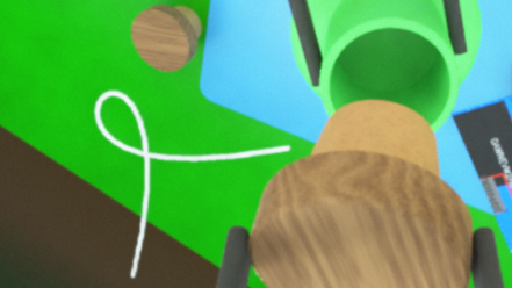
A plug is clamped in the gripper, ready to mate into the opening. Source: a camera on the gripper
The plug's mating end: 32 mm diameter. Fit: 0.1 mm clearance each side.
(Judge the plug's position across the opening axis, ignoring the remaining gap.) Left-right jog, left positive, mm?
-3.3 mm

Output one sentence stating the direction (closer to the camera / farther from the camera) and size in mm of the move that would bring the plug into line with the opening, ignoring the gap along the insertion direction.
Move it 2.2 mm closer to the camera.

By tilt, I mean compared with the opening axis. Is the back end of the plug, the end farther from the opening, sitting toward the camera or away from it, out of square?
Away from it

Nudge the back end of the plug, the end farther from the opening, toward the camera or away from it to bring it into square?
Toward the camera

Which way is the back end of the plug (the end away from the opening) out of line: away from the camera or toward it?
Away from the camera

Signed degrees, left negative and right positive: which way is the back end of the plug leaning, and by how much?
-9°

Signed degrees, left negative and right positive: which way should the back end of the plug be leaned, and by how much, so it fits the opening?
+9°
